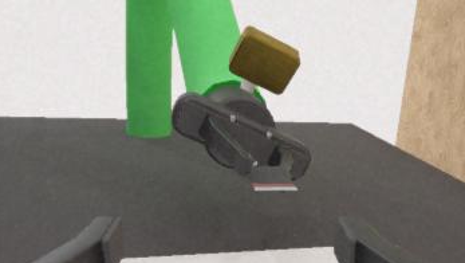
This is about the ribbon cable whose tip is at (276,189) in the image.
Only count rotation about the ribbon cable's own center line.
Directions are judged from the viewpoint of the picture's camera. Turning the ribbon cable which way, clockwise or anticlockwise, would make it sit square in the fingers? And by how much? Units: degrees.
Clockwise, 23 deg
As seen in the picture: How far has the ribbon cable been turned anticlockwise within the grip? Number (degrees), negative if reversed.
23
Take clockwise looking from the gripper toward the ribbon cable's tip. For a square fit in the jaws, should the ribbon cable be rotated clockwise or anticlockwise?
Anticlockwise
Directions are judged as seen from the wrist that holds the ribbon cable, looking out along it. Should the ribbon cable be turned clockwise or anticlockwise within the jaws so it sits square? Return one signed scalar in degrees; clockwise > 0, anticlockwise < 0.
-23
